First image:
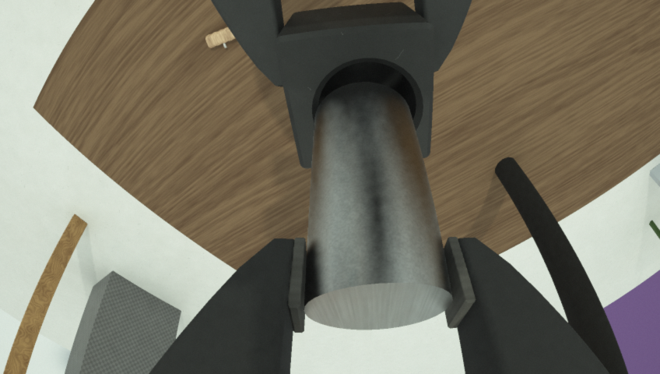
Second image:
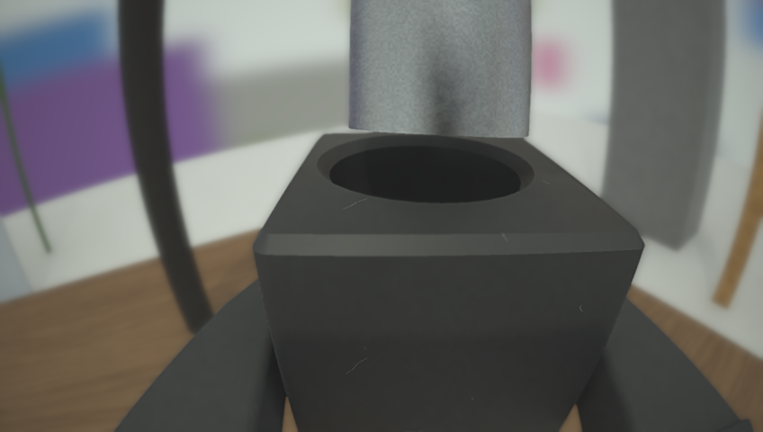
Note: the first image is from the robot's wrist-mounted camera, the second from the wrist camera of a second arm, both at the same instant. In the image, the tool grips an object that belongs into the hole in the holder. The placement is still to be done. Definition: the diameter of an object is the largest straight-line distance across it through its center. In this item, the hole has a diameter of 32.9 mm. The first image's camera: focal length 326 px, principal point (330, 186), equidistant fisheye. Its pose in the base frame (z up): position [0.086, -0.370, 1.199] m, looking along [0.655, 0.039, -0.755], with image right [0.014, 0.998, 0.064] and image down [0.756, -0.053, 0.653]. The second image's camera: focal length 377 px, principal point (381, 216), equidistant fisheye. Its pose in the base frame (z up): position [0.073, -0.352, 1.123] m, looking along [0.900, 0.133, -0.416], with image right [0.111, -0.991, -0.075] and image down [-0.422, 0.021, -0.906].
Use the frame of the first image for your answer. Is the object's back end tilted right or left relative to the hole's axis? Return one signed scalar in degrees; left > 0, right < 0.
+2

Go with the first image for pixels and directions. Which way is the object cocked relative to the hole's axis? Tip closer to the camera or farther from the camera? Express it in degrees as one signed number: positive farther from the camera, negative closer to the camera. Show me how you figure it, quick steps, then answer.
Tip at (363, 123)
50 mm back along its center line: (376, 269)
If it were straight, that would be at (379, 247)
The difference has a component of 24.3 px farther from the camera
At about 2.83 px/mm, that's 24.3 / 2.83 = 8.6 mm
Its back end leans asin(8.6 / 50) = 10° that way, so its tip points closer to the camera
So: -10

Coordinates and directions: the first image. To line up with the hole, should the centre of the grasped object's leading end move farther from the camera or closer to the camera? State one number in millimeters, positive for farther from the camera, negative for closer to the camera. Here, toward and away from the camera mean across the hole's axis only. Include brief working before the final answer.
The first image: tip at (363, 123), hole at (368, 111)
The second image: tip at (438, 130), hole at (426, 159)
Let g be the gap along the axis, d the offset away from the first image's camera, and s the offset to the right in the first image
s ≈ -2.3 mm
In the first image it looks 3.4 mm out along the axis: 0.46 g + 0.89 d + 0.02 s = 3.4
In the second image it looks 5.2 mm out along the axis: 0.96 g + 0.29 d - 0.06 s = 5.2
Solving: g = 4.9 mm, d = 1.4 mm
So: -1.4

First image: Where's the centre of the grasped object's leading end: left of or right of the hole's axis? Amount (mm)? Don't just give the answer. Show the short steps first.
Tip at (363, 123), hole at (368, 111)
Gap along the axis ≈ 4.9 mm
Pushed straight in, it lands at (362, 115)
Its miss has a component of 6.9 px left
Scale that way ≈ 3.04 px/mm
Offset = 6.9 / 3.04 = 2.3 mm
So: left, 2.3 mm
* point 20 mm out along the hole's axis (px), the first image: (374, 144)
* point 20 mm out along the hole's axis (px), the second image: (429, 40)
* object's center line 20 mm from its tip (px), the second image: (440, 15)
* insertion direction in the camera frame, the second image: [0.00, 0.90, 0.43]
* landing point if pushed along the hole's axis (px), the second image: (437, 157)
